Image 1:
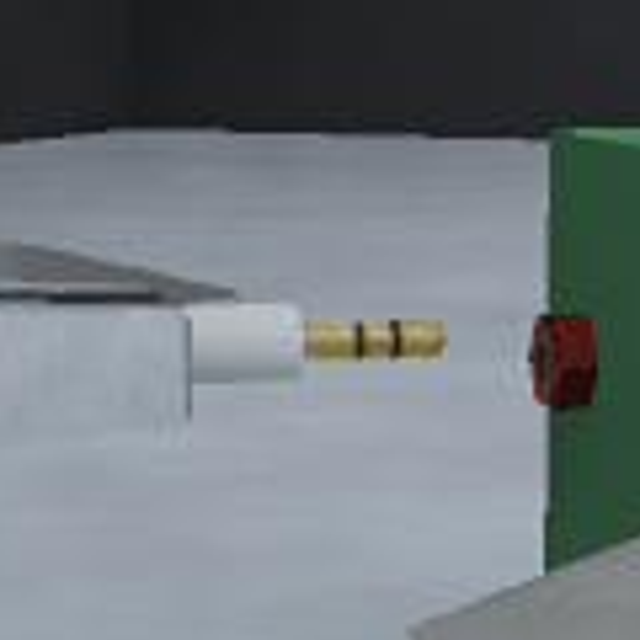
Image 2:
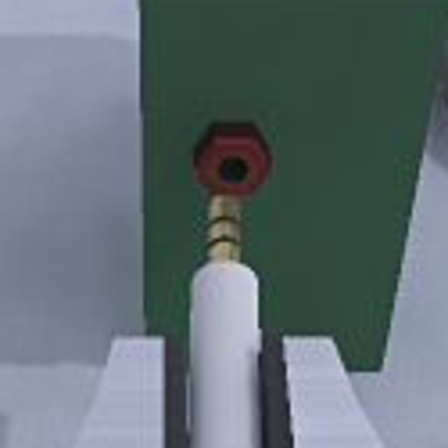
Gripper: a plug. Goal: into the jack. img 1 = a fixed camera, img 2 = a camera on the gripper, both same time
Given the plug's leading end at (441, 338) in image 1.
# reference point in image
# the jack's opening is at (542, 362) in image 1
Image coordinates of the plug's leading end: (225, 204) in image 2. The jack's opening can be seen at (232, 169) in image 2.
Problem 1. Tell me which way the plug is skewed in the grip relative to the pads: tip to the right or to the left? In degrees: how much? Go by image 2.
Right, 2°

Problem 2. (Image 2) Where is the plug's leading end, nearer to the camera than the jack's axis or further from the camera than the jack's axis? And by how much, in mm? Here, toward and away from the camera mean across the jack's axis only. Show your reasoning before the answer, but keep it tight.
Image 2: tip at (225, 204), jack at (232, 169)
Image 1: tip at (441, 338), jack at (542, 362)
Let g be the gap along the axis, d the offset away from image 2's camera, and s the offset to the right in image 2
s ≈ -1.2 mm
In image 2 it looks 3.8 mm out along the axis: 0.6 g + 0.8 d + 0.01 s = 3.8
In image 1 it looks 9.5 mm out along the axis: 0.95 g + 0.02 d - 0.3 s = 9.5
Solving: g = 9.7 mm, d = -2.5 mm
Answer: Nearer, 2.5 mm

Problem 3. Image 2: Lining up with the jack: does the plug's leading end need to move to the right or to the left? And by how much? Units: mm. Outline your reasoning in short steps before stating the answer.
Tip at (225, 204), jack at (232, 169)
Gap along the axis ≈ 9.7 mm
Pushed straight in, it lands at (222, 153)
Its miss has a component of 9.5 px to the left
Scale that way ≈ 8.23 px/mm
Offset = 9.5 / 8.23 = 1.2 mm
Answer: Right, 1.2 mm

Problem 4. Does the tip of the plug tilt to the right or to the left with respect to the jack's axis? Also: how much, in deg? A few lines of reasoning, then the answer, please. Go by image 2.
Tip at (225, 204)
30 mm back along its center line: (224, 396)
If it were straight, that would be at (235, 396)
The difference has a component of 10.6 px to the left
At about 10.1 px/mm, that's 10.6 / 10.1 = 1.0 mm
Its back end leans asin(1.0 / 30) = 2° that way, so its tip points to the right
Answer: Right, 2°
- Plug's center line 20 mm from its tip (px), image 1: (232, 344)
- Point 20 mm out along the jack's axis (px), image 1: (339, 369)
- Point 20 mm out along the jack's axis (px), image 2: (239, 280)
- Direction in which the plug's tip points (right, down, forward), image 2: [0.04, -0.74, 0.67]
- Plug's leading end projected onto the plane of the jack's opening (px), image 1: (538, 335)

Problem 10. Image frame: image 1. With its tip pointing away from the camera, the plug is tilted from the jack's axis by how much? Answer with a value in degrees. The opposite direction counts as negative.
-2
